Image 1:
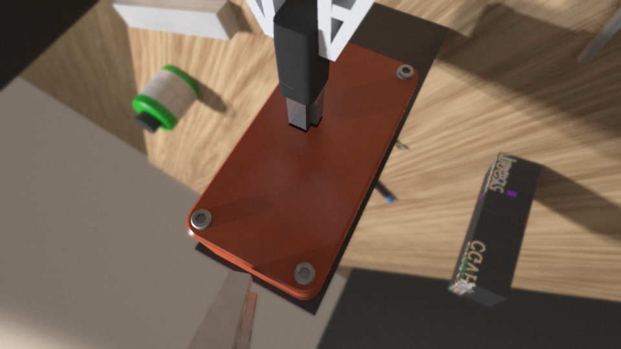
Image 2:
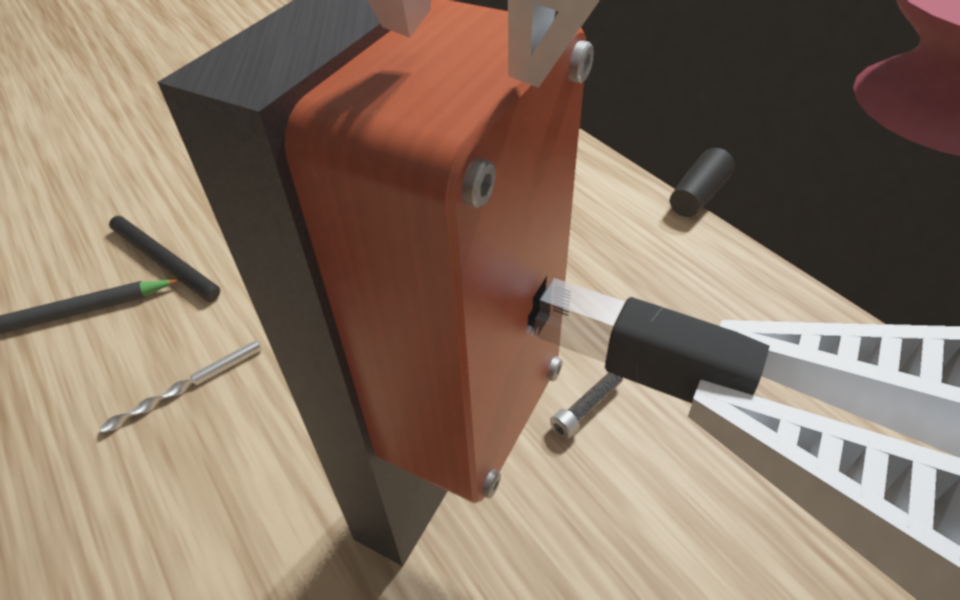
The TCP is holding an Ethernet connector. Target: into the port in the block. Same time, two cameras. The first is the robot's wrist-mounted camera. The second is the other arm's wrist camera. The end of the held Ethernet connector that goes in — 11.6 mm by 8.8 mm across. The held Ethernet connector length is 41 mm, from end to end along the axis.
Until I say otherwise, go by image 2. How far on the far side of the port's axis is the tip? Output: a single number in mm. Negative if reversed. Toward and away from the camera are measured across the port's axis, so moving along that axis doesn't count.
0.0
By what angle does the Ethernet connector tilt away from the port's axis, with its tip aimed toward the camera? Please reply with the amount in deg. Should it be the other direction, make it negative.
0
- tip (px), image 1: (305, 113)
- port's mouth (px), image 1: (305, 115)
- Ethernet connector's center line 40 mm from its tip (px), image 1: (302, 16)
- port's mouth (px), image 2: (539, 306)
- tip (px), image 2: (545, 308)
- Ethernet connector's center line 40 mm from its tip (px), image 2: (747, 380)
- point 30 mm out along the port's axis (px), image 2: (685, 358)
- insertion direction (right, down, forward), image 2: [-0.88, -0.32, 0.34]
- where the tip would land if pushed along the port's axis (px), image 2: (539, 306)
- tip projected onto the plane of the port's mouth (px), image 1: (305, 115)
